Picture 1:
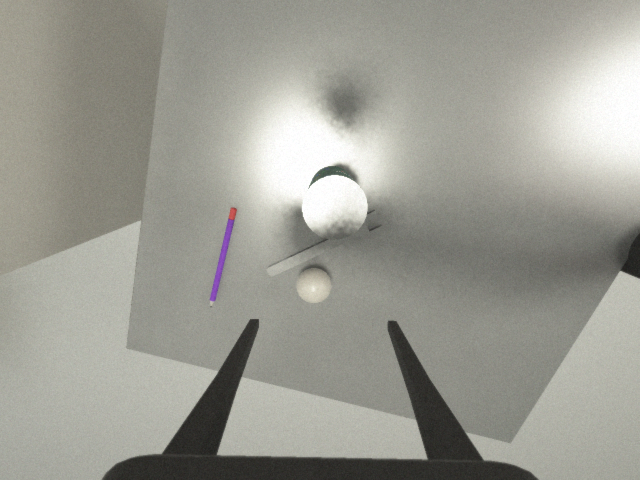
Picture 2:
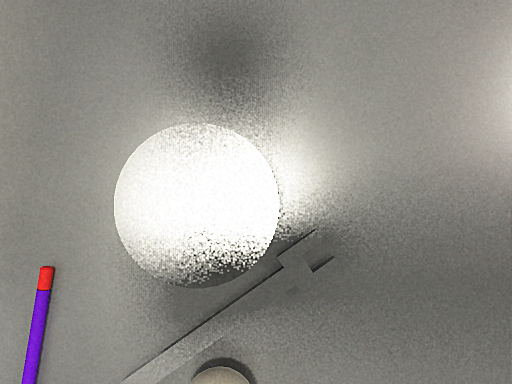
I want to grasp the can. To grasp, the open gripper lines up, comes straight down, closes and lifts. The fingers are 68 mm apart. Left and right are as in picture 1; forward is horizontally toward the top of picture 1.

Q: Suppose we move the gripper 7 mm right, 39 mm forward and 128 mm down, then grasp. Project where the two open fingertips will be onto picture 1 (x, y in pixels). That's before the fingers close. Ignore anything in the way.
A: (293, 205) and (369, 206)

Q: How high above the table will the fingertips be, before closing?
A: 109 mm

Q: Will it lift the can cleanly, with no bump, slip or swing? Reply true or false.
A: true

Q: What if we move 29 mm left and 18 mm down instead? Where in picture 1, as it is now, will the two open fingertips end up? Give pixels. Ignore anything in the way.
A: (215, 305) and (331, 307)

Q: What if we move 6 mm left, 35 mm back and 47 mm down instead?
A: (267, 329) and (363, 330)

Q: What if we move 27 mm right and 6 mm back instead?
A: (309, 332) and (437, 334)

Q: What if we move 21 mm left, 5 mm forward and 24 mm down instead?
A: (232, 292) and (344, 294)
